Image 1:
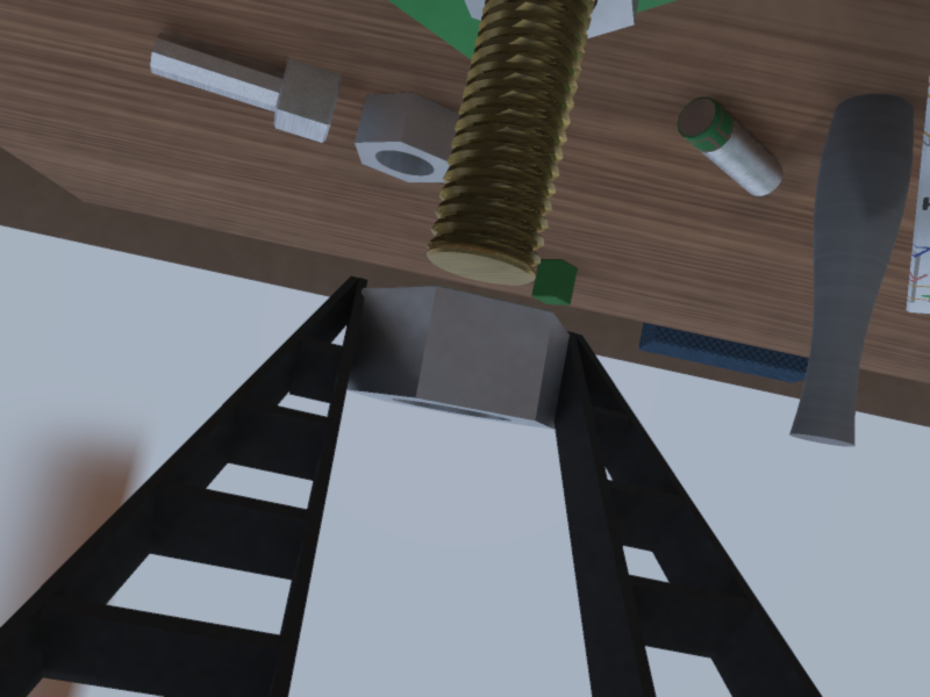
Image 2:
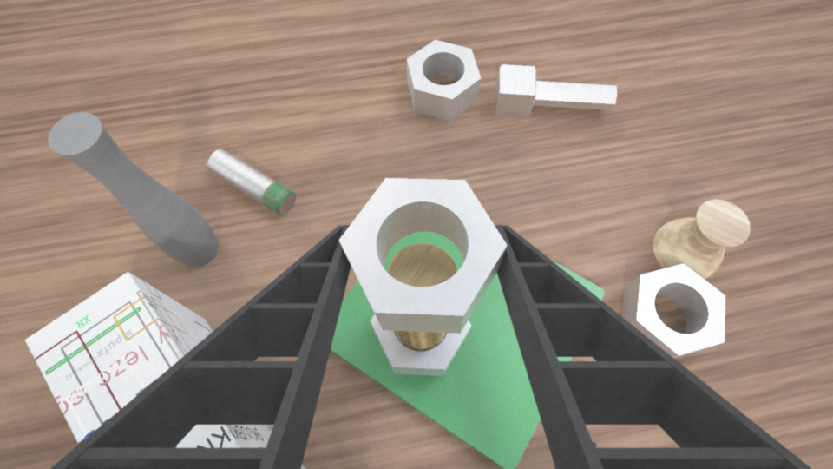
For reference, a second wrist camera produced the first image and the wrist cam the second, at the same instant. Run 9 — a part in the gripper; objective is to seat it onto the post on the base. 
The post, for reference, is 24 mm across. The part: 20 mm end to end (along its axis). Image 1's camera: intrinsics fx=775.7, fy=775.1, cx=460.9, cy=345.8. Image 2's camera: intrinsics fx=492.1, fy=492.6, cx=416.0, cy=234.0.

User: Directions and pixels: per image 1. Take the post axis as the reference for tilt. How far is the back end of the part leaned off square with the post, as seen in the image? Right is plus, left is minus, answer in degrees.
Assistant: 2°

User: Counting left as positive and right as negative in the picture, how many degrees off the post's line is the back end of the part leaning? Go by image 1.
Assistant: -2°

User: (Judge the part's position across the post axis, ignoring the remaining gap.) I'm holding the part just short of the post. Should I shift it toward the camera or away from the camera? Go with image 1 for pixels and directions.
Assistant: I should shift it away from the camera.

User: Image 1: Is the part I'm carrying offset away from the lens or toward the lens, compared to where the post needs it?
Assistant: It's offset toward the lens.

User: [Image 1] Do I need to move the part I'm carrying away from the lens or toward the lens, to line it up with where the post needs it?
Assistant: I need to move it away from the lens.
